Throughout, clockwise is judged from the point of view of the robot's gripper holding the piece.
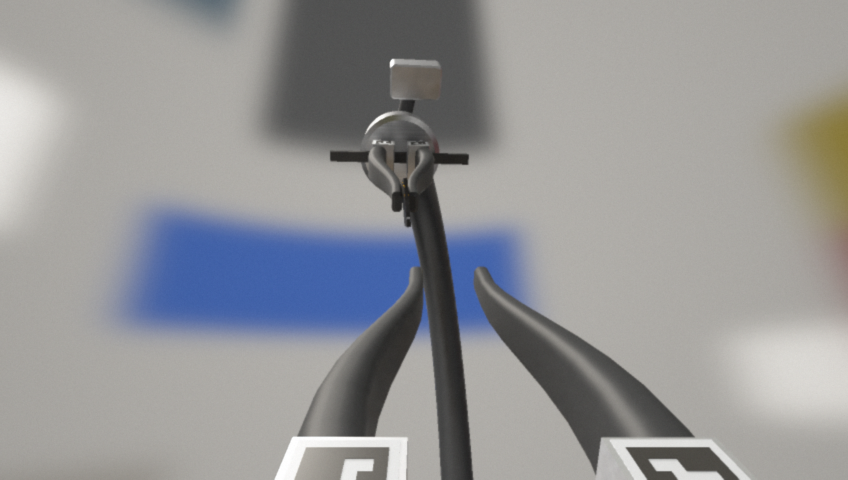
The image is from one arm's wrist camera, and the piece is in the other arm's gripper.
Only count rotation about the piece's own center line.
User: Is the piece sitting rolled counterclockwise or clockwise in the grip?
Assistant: clockwise
